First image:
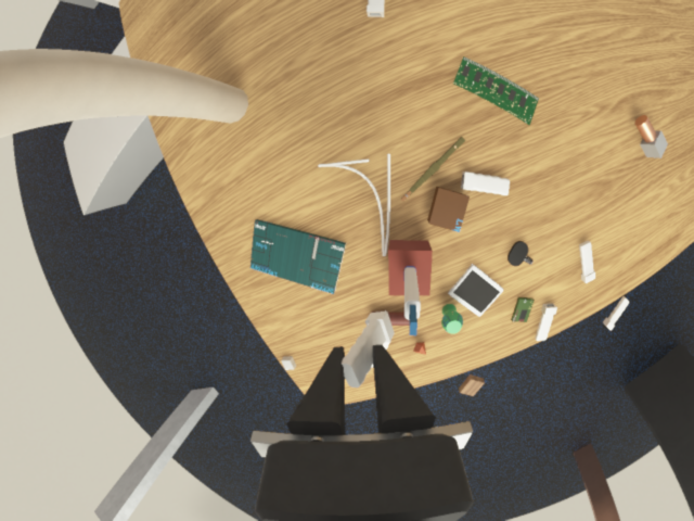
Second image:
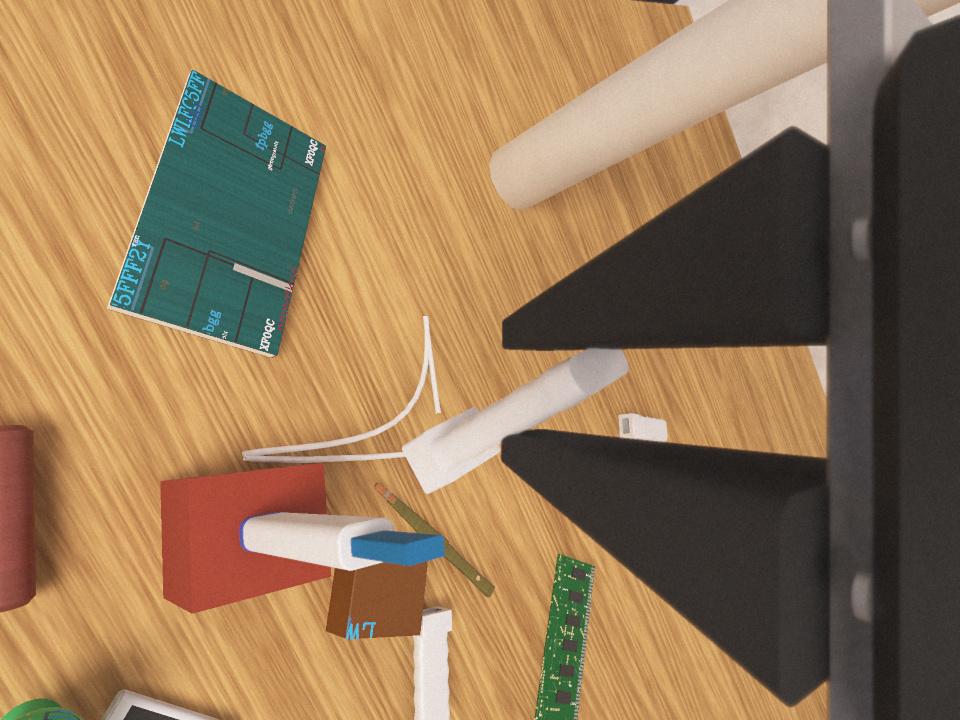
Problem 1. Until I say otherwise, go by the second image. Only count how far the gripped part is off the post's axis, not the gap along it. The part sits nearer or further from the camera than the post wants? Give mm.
Further, 2 mm.
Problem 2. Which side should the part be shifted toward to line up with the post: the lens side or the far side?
the lens side
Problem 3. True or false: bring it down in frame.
True
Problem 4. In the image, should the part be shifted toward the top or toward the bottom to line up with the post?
Toward the bottom
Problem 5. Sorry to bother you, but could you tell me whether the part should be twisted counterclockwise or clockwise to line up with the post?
Clockwise
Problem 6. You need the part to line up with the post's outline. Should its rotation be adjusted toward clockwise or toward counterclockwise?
It should be adjusted toward clockwise.
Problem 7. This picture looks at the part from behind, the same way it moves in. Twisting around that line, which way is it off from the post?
Counterclockwise.
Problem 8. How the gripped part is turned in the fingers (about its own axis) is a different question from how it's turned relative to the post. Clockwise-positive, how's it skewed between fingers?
-18°
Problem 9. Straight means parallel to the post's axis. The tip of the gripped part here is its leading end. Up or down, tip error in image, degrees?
Down 14°
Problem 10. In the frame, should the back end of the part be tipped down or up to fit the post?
down
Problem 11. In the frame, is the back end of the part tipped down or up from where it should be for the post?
up
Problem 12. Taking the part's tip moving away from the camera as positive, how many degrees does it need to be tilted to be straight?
-4°
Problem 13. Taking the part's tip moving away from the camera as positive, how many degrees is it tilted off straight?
4°
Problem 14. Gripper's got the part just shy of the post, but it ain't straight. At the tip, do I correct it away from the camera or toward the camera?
Toward
